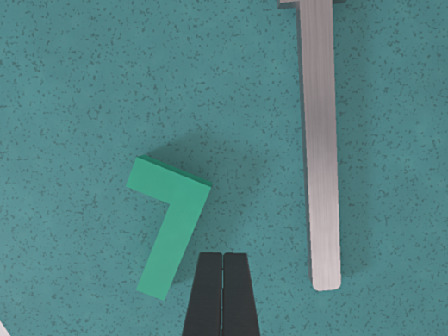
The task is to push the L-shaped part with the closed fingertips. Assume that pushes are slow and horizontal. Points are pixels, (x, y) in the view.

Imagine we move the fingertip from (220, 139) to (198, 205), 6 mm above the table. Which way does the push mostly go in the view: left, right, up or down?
down

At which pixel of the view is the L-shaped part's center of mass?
(170, 220)

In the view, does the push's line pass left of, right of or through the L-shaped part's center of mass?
Right of it

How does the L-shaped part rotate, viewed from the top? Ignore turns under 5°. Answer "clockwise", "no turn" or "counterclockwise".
clockwise
